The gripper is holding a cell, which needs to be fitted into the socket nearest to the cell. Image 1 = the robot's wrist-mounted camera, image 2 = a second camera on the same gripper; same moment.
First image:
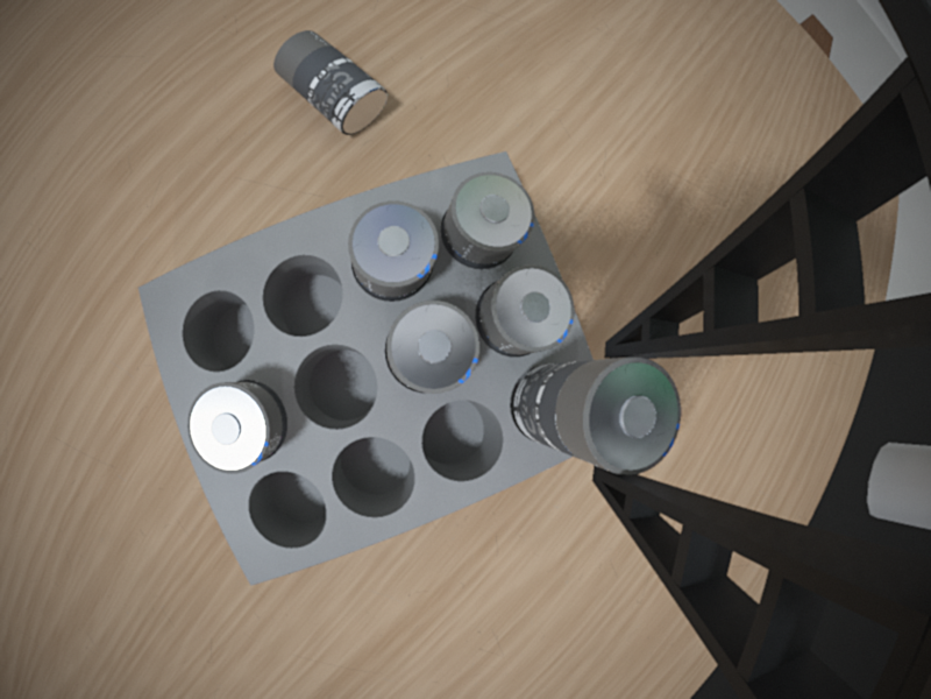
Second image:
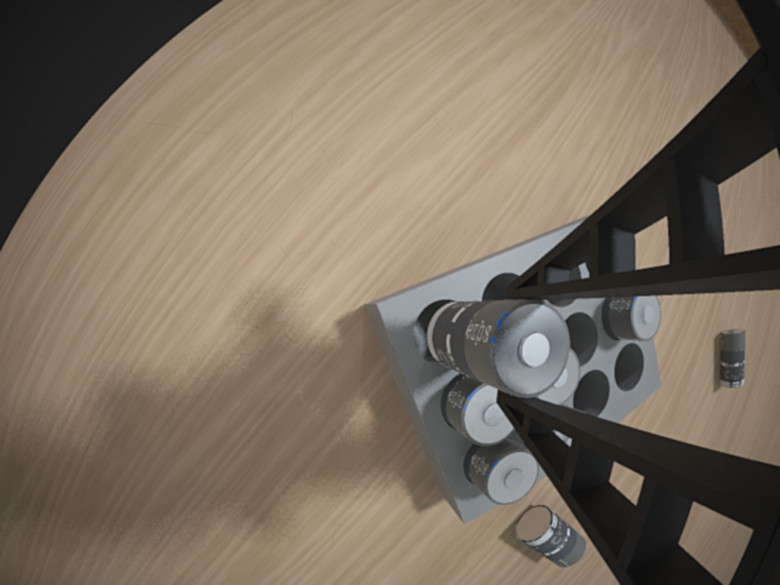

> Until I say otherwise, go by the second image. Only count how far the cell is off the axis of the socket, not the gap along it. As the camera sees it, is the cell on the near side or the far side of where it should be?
the far side
